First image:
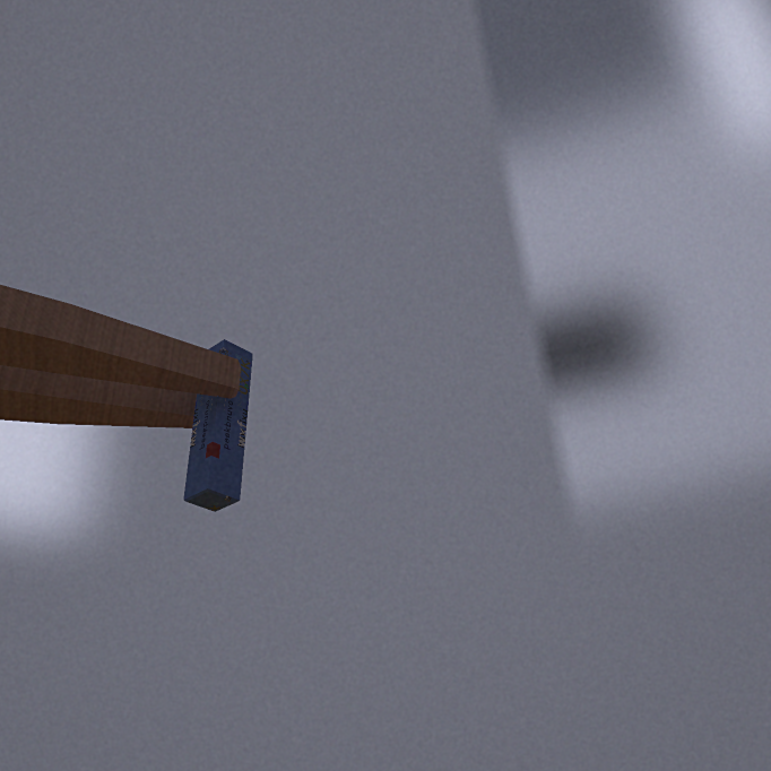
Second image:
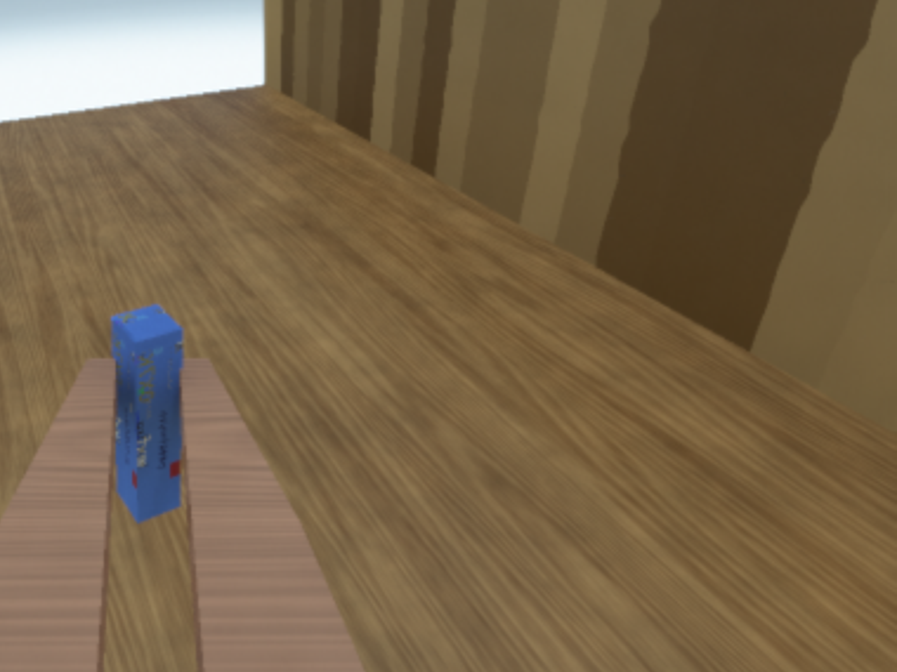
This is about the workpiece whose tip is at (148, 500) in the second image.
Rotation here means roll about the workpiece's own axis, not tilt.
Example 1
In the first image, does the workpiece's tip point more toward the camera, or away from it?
toward

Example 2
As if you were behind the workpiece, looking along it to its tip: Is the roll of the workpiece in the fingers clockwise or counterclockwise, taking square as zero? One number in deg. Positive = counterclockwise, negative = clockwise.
27
